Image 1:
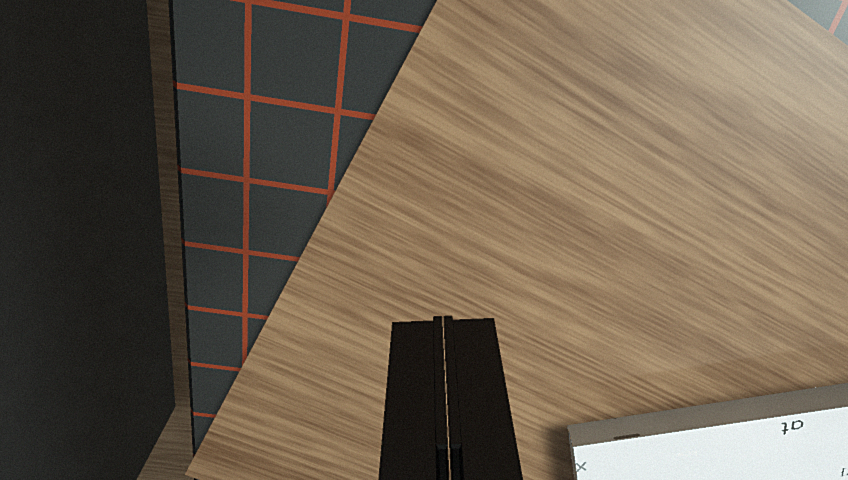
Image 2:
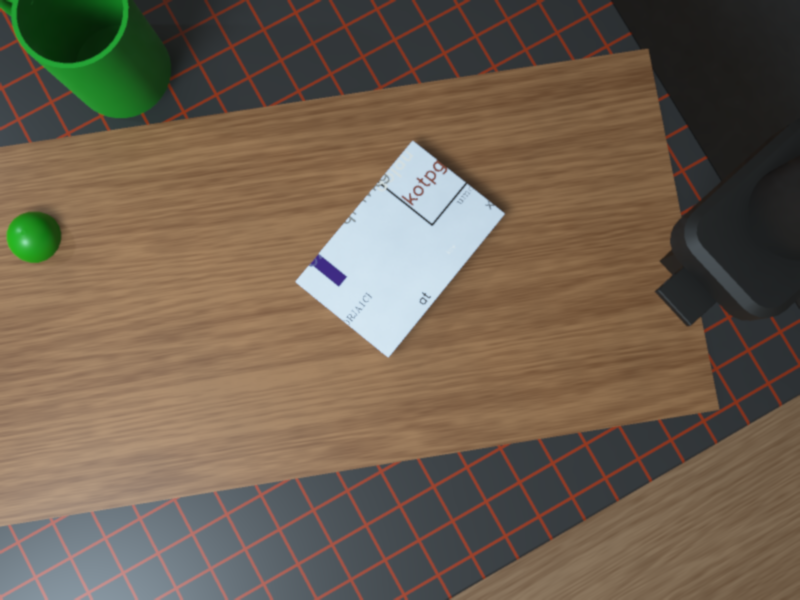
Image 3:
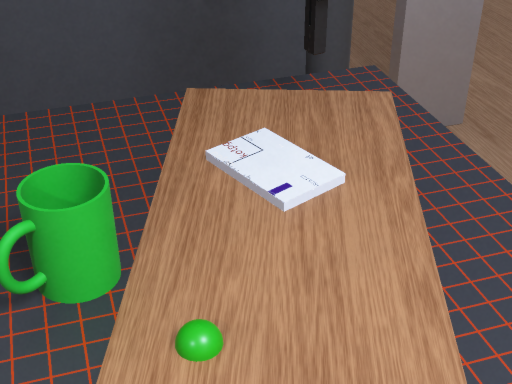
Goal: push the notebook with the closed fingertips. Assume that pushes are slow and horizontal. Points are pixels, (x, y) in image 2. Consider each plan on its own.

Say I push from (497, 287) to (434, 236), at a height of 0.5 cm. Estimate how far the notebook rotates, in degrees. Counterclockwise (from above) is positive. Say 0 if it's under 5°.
15

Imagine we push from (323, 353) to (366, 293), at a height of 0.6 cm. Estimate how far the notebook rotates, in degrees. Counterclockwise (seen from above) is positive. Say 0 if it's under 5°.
0

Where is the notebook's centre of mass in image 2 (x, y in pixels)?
(400, 248)

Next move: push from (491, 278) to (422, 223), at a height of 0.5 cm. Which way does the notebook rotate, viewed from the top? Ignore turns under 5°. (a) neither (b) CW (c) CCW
c

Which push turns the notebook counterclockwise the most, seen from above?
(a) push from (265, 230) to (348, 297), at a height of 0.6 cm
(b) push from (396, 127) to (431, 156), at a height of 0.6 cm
(a)

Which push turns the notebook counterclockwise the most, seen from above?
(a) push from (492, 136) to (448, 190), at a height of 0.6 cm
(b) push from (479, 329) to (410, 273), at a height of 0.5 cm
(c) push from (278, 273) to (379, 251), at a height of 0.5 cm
(c)

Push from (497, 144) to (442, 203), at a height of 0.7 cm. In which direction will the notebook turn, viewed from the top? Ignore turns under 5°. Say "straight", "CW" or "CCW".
straight
